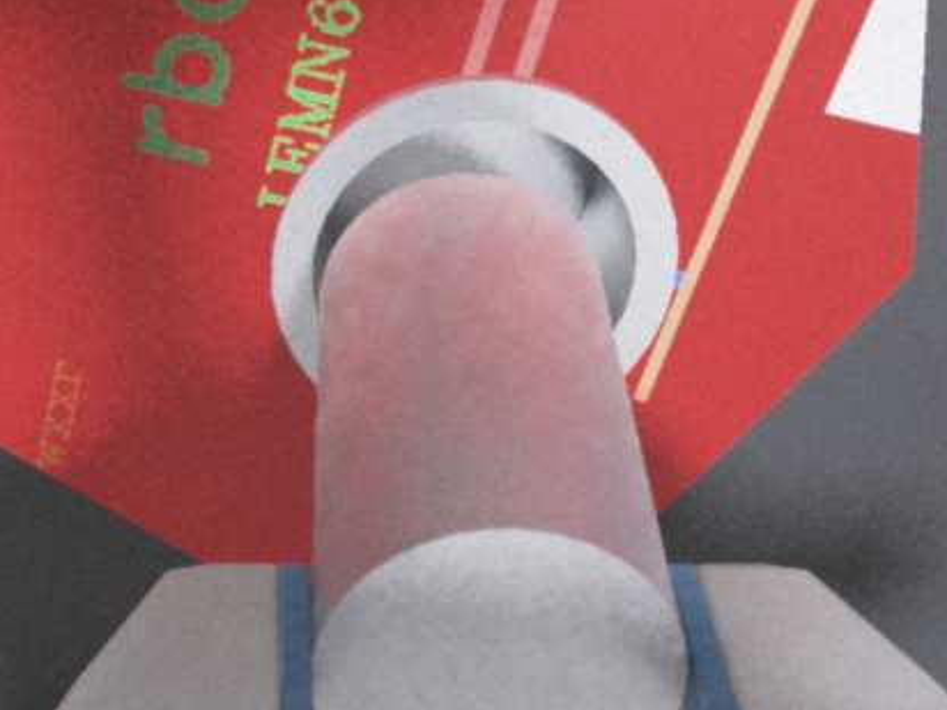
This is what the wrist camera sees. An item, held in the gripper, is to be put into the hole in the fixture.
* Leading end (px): (459, 303)
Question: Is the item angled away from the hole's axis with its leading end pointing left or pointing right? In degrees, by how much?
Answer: 2° right
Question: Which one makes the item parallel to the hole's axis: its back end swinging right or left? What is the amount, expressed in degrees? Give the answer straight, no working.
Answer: 2° right
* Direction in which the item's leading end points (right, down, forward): [0.04, -0.60, 0.80]
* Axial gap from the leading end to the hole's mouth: 10.0 mm
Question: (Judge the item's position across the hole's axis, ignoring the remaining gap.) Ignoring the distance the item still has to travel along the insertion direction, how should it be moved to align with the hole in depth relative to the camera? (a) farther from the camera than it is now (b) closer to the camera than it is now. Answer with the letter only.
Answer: a
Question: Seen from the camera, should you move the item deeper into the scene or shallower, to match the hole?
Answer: Deeper
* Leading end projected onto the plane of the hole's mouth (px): (450, 247)
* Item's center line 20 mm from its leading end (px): (472, 434)
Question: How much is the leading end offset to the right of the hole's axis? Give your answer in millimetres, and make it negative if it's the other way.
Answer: -1.6
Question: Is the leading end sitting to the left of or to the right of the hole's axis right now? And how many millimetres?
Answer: 1.6 mm left
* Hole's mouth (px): (473, 273)
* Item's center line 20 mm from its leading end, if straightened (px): (482, 434)
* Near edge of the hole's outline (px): (447, 125)
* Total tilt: 2°
